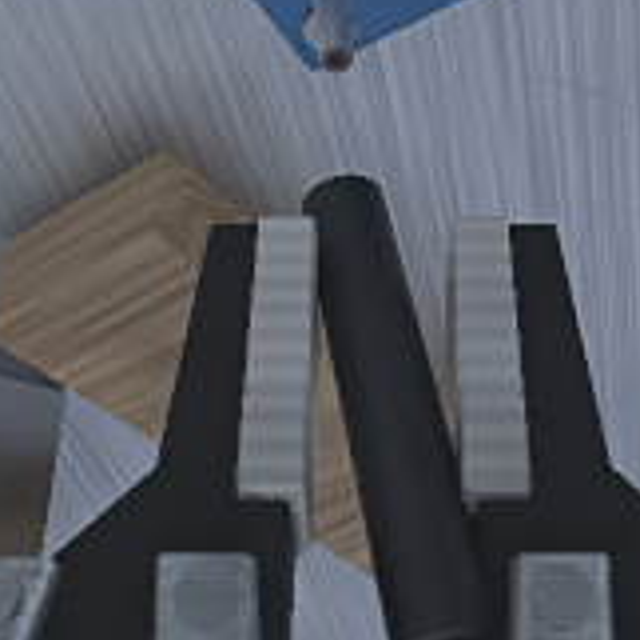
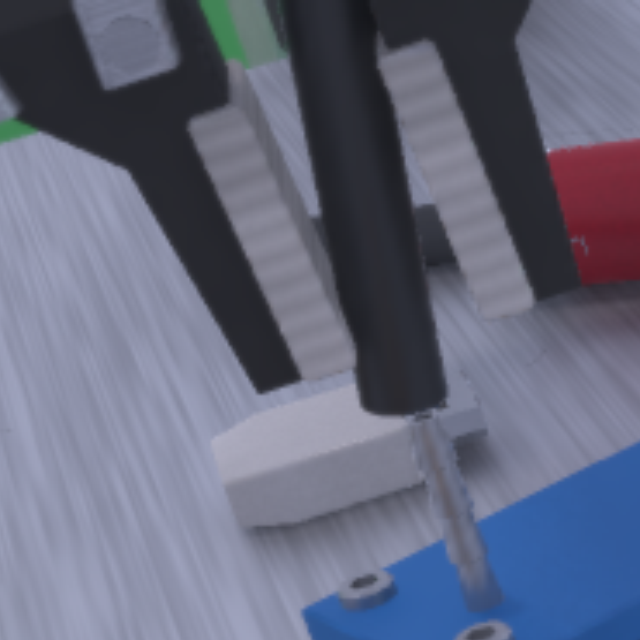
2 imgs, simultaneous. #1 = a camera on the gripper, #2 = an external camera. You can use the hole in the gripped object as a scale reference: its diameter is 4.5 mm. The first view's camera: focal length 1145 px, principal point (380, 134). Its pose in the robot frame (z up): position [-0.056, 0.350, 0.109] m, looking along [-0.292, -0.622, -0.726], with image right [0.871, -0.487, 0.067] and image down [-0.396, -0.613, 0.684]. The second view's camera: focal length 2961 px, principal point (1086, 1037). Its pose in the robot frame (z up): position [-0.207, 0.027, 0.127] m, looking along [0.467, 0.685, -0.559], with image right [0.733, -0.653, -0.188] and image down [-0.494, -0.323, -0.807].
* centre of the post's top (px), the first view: (336, 60)
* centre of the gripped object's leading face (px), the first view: (342, 202)
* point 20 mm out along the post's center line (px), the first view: (345, 217)
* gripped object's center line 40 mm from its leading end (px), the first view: (437, 601)
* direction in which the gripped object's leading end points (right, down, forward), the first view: [-0.20, -0.68, 0.71]
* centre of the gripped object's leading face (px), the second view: (405, 401)
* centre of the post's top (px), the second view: (422, 417)
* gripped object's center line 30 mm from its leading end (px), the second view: (341, 78)
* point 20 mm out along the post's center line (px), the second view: (356, 222)
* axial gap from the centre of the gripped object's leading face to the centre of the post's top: 0.64 cm
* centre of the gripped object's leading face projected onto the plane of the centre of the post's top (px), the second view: (426, 463)
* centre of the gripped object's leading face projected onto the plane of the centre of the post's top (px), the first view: (339, 156)
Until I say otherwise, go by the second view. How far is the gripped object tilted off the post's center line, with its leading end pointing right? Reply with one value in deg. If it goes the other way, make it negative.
-7
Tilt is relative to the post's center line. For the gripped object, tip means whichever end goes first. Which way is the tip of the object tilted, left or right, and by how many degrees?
Left, 7 degrees
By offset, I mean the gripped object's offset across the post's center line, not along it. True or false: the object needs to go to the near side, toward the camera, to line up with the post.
False
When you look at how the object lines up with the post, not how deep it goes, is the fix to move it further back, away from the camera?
Yes
